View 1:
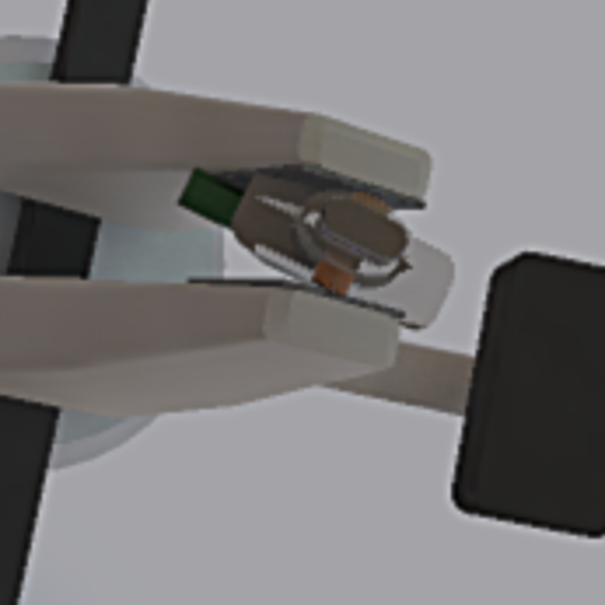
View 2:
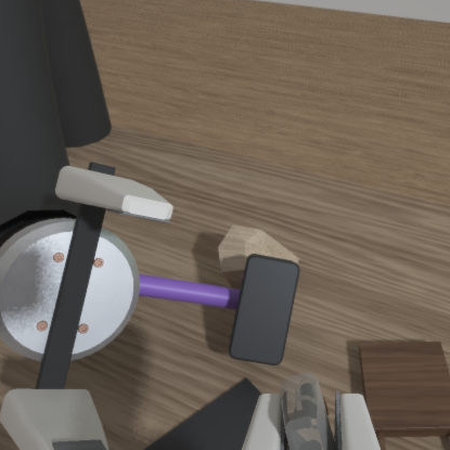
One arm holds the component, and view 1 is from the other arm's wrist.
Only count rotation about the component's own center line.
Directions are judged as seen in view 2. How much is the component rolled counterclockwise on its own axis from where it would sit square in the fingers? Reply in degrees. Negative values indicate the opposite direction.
+14.9
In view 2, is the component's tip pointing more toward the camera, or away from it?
away
